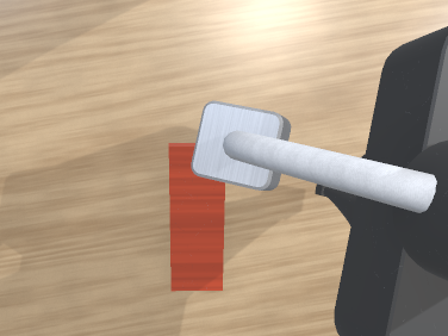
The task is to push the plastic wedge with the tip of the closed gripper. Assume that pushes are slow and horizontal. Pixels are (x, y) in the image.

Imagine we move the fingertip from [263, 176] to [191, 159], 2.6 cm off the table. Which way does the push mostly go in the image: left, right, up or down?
left

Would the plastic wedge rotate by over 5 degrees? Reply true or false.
true
